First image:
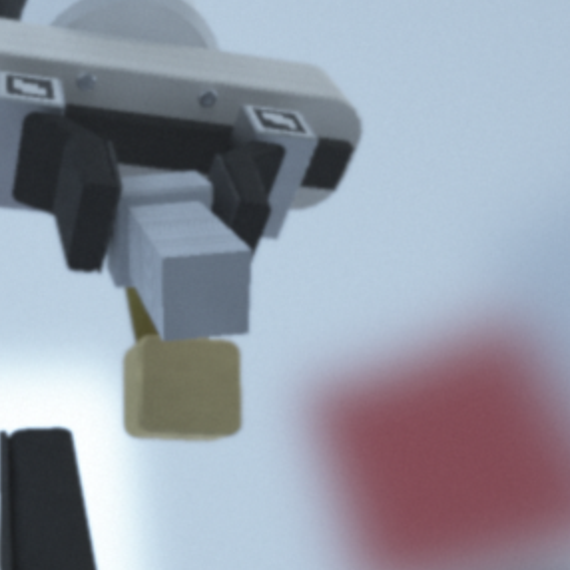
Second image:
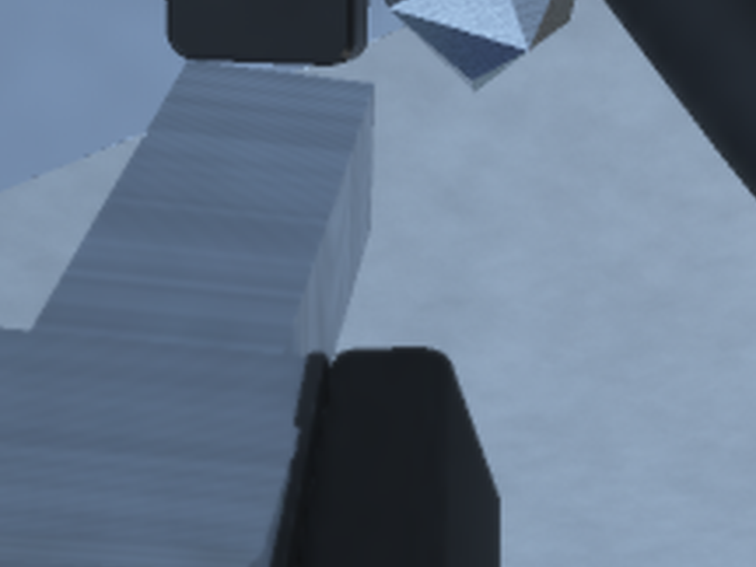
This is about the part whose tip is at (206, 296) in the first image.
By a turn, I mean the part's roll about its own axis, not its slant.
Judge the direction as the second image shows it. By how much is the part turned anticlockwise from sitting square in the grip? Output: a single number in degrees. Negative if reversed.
-12

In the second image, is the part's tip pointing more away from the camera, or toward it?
away

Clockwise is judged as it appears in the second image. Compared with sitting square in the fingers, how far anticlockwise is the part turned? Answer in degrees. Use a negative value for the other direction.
-12

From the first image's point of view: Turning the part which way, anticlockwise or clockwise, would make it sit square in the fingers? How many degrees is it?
clockwise, 12°
